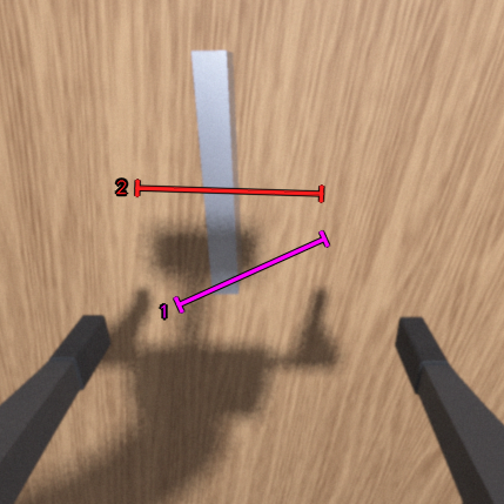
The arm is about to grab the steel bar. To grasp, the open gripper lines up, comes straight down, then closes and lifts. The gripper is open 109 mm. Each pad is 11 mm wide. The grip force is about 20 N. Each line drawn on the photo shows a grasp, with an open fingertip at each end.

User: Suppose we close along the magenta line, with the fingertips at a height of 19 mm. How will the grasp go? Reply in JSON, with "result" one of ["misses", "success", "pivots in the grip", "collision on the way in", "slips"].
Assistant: {"result": "pivots in the grip"}
